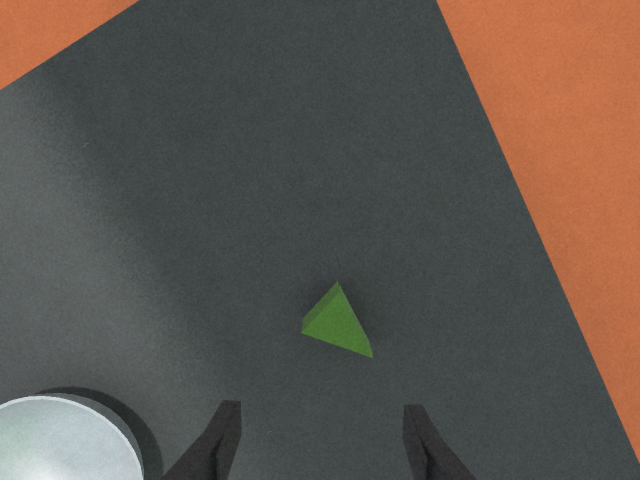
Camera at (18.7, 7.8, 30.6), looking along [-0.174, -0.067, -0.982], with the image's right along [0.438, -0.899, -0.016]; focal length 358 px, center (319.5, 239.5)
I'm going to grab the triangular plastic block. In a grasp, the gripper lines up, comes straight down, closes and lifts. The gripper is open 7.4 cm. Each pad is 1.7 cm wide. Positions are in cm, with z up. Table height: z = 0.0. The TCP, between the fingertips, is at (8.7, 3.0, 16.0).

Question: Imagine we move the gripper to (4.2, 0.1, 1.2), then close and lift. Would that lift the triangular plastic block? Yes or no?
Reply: No

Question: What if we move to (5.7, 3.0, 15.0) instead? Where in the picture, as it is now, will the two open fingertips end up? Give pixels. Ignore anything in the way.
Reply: (221, 452) and (370, 455)

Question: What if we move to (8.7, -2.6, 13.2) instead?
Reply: (347, 424) and (483, 427)

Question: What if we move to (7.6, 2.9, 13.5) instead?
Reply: (245, 402) and (384, 406)

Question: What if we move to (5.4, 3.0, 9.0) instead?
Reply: (245, 386) and (356, 388)

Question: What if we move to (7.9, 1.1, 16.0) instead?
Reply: (272, 448) and (431, 451)

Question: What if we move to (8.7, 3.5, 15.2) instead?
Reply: (236, 403) and (391, 406)

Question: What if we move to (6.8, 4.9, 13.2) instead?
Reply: (208, 396) and (344, 399)

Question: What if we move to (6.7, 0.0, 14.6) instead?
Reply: (287, 454) and (431, 457)
